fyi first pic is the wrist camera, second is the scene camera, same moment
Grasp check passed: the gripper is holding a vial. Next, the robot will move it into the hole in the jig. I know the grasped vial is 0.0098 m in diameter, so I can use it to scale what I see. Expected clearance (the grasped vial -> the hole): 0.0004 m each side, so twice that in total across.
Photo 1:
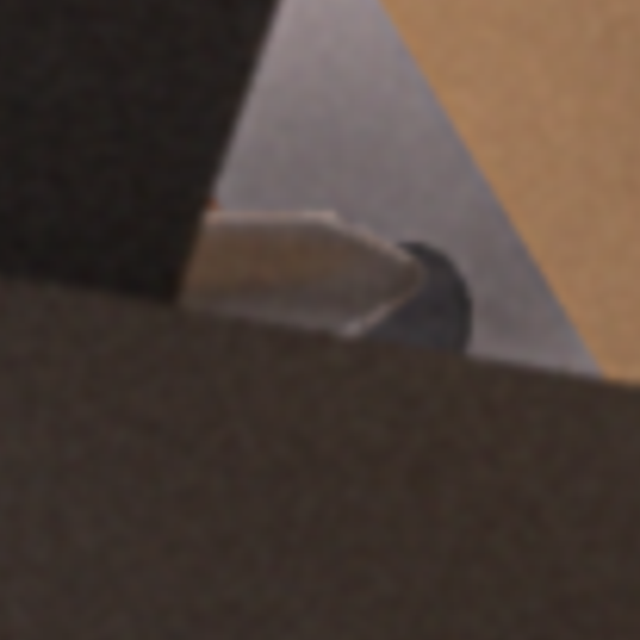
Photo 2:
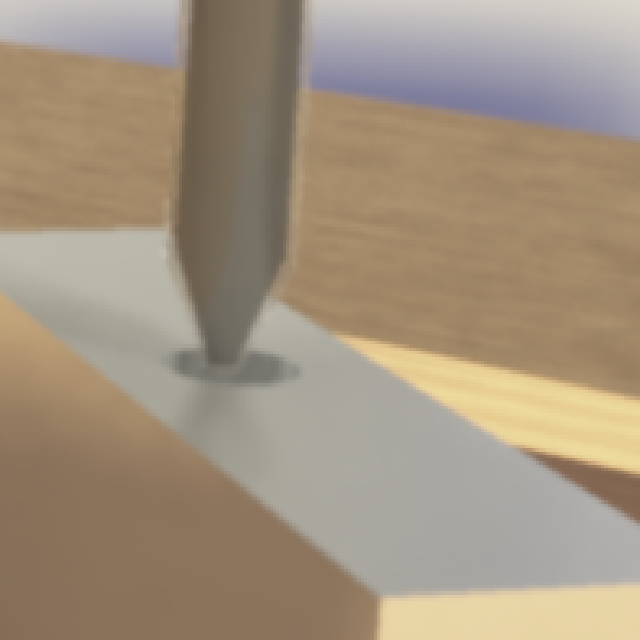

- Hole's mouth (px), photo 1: (413, 312)
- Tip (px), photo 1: (413, 275)
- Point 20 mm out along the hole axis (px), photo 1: (200, 321)
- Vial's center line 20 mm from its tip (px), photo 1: (200, 282)
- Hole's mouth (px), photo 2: (231, 365)
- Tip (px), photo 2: (221, 372)
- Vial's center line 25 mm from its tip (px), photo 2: (244, 49)
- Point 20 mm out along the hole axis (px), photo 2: (249, 111)
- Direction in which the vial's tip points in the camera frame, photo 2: [-0.03, 0.98, 0.20]
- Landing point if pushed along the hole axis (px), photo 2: (221, 374)
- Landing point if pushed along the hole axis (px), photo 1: (415, 275)

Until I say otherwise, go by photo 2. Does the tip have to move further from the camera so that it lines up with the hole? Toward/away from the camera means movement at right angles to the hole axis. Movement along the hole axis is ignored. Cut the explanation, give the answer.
Yes

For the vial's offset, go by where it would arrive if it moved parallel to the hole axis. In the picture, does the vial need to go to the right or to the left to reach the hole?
It needs to go to the right.

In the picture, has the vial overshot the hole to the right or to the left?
It has overshot to the left.
